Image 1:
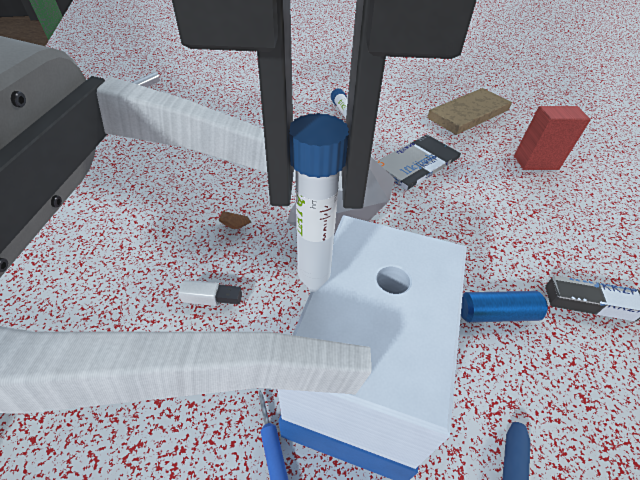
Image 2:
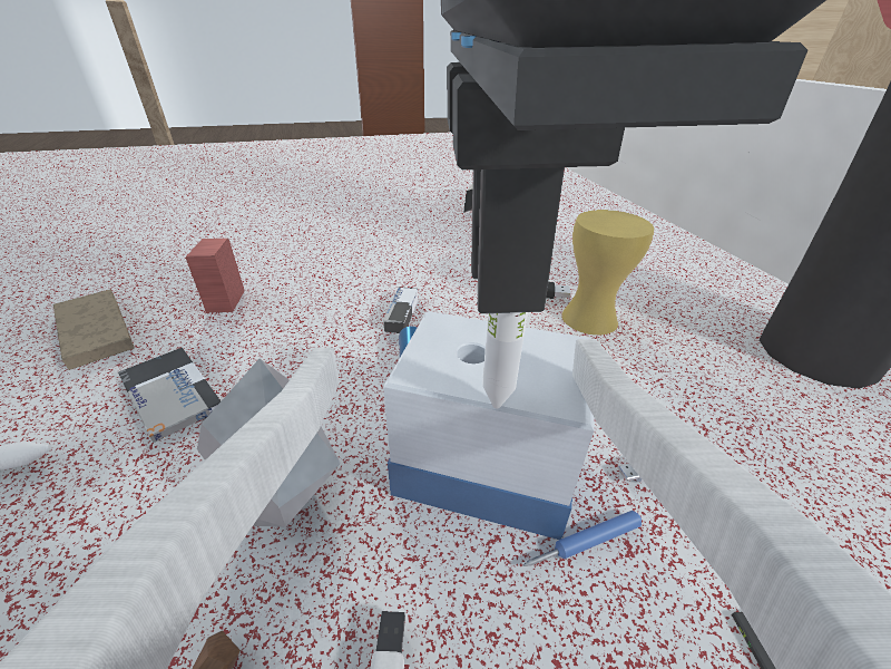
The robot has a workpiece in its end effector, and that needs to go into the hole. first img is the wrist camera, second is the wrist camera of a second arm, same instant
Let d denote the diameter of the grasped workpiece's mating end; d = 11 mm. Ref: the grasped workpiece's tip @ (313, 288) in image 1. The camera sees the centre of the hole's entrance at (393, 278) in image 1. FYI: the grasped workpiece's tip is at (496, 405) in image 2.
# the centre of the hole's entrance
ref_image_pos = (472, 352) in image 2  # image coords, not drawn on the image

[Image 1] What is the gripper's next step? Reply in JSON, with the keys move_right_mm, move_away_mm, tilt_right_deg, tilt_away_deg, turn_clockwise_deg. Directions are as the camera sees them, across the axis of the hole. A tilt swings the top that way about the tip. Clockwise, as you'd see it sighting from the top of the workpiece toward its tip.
{"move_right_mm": 27.5, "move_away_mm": 10.9, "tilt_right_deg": 0, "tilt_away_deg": 0, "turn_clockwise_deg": 0}
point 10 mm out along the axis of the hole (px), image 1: (398, 261)
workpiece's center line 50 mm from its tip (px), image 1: (317, 176)
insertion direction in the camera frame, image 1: [-0.03, 0.67, 0.74]
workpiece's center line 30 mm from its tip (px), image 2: (505, 334)
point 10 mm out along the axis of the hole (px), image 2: (473, 332)
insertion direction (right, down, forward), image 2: [-0.02, 0.81, 0.59]
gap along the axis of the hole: 0 mm
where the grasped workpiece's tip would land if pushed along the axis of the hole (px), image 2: (496, 405)
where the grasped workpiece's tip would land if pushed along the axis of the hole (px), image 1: (313, 289)
